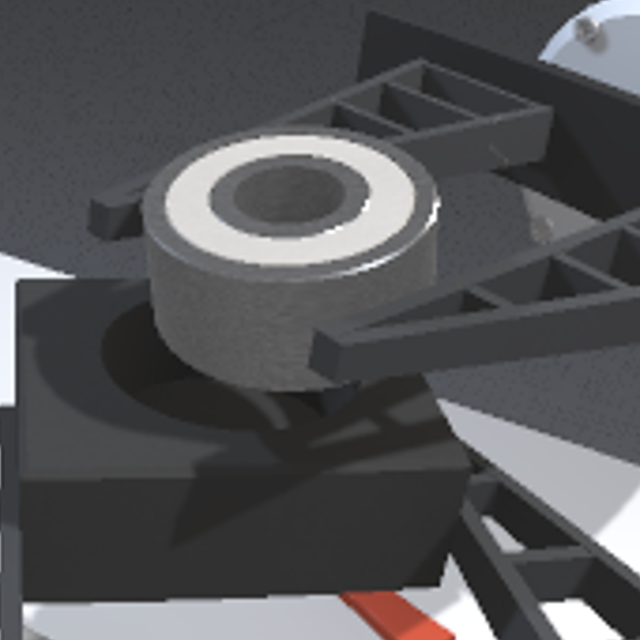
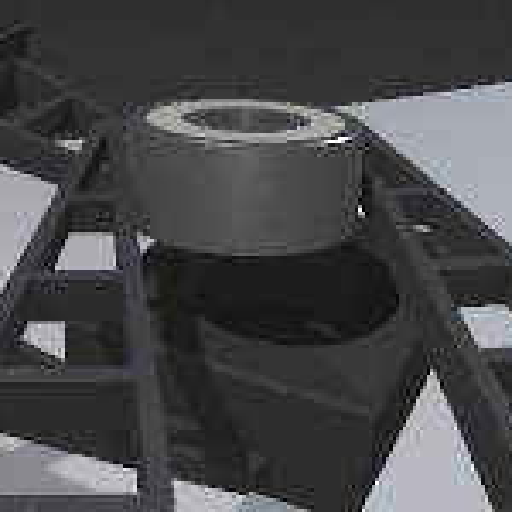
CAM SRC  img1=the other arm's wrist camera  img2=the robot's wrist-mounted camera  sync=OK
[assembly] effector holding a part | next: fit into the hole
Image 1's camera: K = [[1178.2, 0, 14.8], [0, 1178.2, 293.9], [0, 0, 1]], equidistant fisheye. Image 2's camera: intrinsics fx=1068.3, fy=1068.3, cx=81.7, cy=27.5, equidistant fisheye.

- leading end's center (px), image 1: (293,299)
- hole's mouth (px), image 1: (232,354)
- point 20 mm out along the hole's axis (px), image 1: (246,216)
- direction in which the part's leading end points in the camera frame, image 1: [0.16, 0.81, 0.56]
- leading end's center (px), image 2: (241,218)
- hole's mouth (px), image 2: (289,282)
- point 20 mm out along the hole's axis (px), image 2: (302,166)
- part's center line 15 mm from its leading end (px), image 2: (246,119)
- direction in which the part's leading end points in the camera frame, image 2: [-0.02, 0.99, 0.12]
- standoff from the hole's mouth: 0.0121 m
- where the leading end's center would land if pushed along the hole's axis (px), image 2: (234,287)
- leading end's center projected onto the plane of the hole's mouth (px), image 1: (282,382)
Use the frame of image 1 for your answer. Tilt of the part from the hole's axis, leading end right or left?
right
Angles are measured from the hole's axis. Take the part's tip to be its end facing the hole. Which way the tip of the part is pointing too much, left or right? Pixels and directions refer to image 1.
It points too much to the right.
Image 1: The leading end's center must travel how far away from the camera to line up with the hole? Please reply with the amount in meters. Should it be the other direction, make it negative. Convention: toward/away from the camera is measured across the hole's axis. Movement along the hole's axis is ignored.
0.0054
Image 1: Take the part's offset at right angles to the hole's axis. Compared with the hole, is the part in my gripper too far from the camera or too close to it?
It's too close to the camera.
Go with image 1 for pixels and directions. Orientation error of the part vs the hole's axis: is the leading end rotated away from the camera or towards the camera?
away
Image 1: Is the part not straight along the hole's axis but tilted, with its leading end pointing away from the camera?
yes
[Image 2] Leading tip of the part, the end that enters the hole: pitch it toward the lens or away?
Away
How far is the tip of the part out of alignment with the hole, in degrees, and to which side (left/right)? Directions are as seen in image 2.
2.0 degrees, right
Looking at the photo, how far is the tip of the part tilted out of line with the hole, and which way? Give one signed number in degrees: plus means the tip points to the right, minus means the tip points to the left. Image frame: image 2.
2.0°
